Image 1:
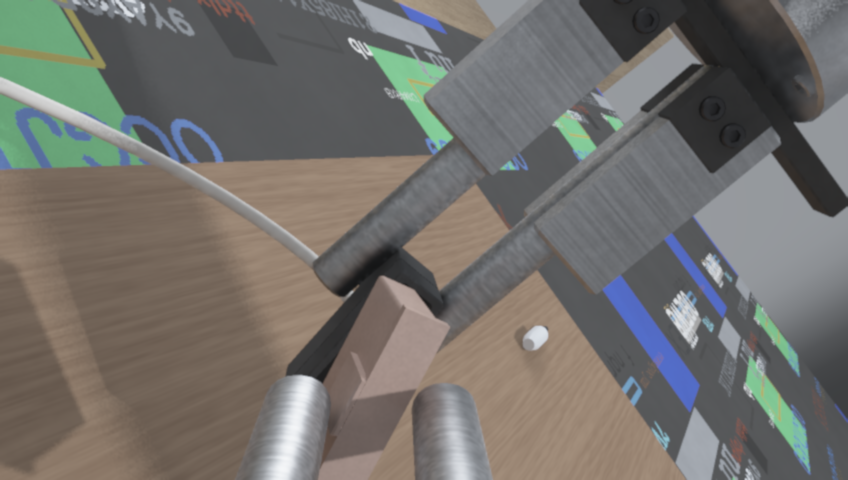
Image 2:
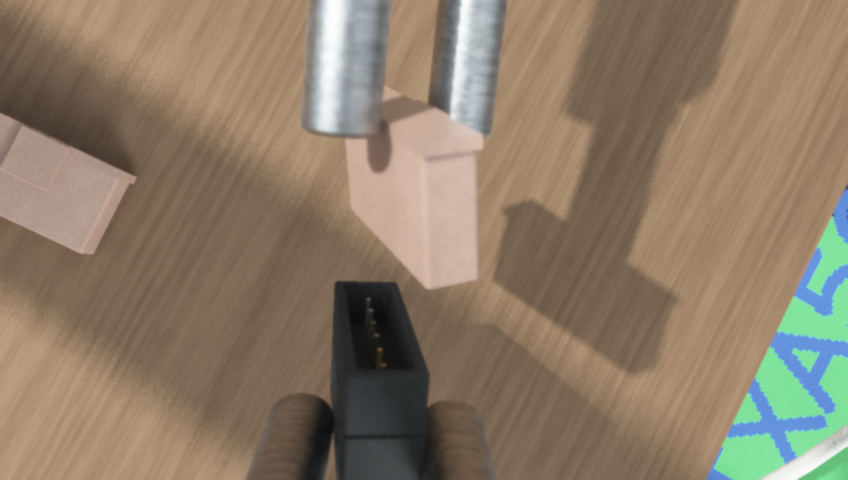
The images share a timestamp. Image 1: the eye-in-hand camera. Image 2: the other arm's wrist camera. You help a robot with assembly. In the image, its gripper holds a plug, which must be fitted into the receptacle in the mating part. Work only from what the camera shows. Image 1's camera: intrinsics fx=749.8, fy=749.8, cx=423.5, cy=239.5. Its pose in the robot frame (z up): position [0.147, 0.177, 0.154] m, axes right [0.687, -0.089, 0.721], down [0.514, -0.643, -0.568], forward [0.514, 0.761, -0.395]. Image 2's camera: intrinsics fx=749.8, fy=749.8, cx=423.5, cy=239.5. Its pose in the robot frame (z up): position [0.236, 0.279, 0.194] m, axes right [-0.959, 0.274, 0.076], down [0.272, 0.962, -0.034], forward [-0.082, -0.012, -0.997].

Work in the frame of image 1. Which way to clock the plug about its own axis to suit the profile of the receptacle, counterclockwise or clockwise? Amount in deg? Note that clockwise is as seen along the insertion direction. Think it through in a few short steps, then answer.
Across its leading end, its midline runs from [310, 447] to [398, 282]
Matched to the receptacle, that would run from [292, 438] to [416, 293]
So it's rolled about 13° counterclockwise
=> 13° clockwise
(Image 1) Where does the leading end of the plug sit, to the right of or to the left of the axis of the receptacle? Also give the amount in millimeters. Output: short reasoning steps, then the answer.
Leading end at [353, 366], receptacle at [360, 358]
Gap along the axis ≈ 15.6 mm
Pushed straight in, it lands at [354, 337]
Its miss has a component of 6.0 px left
Scale that way ≈ 4.49 px/mm
Offset = 6.0 / 4.49 = 1.3 mm
=> 1.3 mm left
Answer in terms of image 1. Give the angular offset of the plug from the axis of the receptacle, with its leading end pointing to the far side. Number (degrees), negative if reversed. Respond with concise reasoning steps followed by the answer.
Leading end at [353, 366]
20 mm back along its center line: [372, 412]
If it were straight, that would be at [353, 413]
The difference has a component of 0.6 px to the far side
At about 5.14 px/mm, that's 0.6 / 5.14 = 0.1 mm
Its back end leans asin(0.1 / 20) = 0° that way
=> 0
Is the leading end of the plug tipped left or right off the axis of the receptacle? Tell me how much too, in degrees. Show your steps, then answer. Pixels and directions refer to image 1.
Leading end at [353, 366]
20 mm back along its center line: [372, 412]
If it were straight, that would be at [353, 413]
The difference has a component of 18.9 px right
At about 5.66 px/mm, that's 18.9 / 5.66 = 3.3 mm
Its back end leans asin(3.3 / 20) = 9° that way, so its leading end points left
=> 9° left
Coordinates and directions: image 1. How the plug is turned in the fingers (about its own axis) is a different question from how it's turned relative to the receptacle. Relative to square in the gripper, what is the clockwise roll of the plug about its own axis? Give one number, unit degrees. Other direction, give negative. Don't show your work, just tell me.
24
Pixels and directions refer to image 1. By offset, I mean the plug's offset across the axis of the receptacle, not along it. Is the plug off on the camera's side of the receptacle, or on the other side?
the camera's side
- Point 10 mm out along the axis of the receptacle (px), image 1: [360, 377]
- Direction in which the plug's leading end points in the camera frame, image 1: [-0.25, -0.25, 0.93]
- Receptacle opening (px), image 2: [375, 320]
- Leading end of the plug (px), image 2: [407, 240]
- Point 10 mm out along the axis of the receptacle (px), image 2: [378, 266]
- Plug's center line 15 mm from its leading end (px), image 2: [402, 153]
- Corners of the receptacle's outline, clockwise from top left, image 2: [343, 283], [389, 284], [417, 369], [356, 369]
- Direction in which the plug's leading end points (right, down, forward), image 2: [0.04, 0.92, 0.38]
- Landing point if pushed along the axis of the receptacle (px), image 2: [401, 327]
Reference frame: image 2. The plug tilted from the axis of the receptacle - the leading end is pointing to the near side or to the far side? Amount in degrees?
7° to the far side
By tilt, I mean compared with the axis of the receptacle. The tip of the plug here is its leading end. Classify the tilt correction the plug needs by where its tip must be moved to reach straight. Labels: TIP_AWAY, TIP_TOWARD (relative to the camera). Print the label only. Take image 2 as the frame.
TIP_TOWARD
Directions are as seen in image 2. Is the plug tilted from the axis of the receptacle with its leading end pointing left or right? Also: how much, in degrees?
7° right
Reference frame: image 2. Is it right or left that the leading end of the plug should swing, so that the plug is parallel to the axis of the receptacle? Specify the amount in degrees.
7° left
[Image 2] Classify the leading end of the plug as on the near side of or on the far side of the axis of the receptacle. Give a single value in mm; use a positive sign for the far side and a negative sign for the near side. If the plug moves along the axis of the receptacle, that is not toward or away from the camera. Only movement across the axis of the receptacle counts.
-2.4
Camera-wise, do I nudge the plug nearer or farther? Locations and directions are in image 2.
farther
